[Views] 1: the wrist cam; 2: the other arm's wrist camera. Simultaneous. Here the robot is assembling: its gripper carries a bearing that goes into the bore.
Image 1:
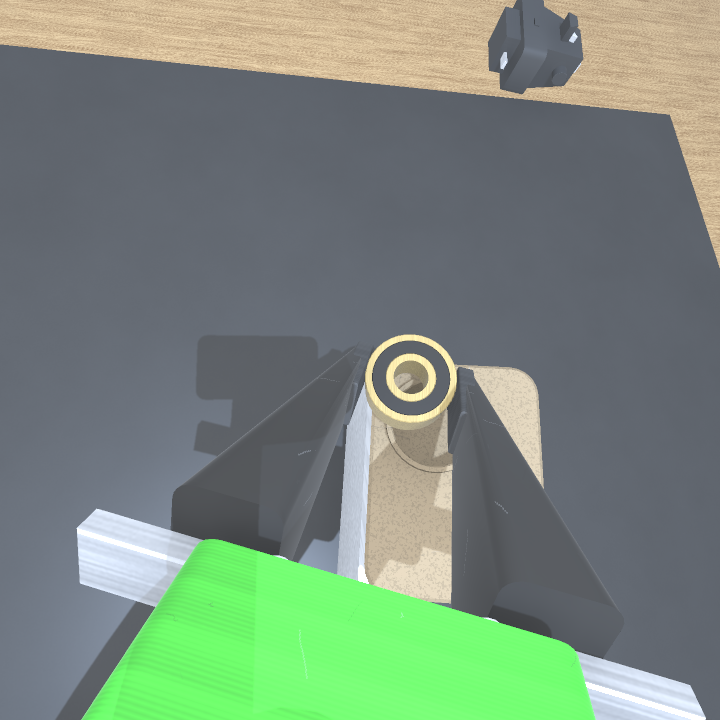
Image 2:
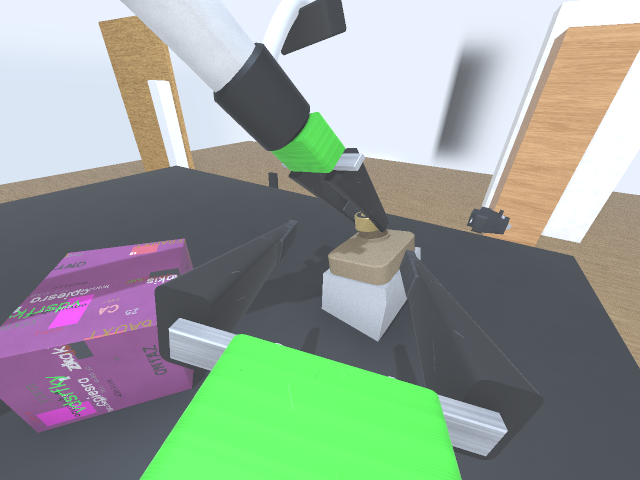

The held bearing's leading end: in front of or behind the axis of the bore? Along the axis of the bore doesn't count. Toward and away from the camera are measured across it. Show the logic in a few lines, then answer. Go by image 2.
Image 2: leading end at (369, 226), bore at (373, 232)
Image 1: leading end at (407, 388), bore at (435, 422)
Let g be the gap along the axis, d the offset away from image 2's camera, and s the offset to the right in image 2
s ≈ -3.8 mm
In image 2 it looks 7.9 mm out along the axis: 0.93 g + 0.37 d = 7.9
In image 1 it looks -16.3 mm across the axis (right is positive): -0.89 d + 0.46 s = -16.3
Solving: g = 2.0 mm, d = 16.4 mm
=> Behind
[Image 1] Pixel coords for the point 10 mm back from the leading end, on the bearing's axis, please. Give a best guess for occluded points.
(409, 381)
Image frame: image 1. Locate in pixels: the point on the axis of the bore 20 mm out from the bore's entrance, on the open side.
(442, 411)
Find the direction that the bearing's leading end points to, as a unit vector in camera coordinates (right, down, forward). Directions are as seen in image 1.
[0.02, 0.30, 0.95]
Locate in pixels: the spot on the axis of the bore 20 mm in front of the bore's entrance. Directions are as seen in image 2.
(371, 216)
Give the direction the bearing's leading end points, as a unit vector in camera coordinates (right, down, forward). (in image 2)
[0.14, 0.91, 0.38]
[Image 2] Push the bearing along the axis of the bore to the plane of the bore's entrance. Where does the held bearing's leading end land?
(369, 228)
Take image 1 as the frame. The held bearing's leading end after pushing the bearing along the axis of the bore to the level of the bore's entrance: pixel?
(406, 389)
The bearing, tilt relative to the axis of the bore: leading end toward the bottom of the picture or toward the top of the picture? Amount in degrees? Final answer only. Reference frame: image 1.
0°
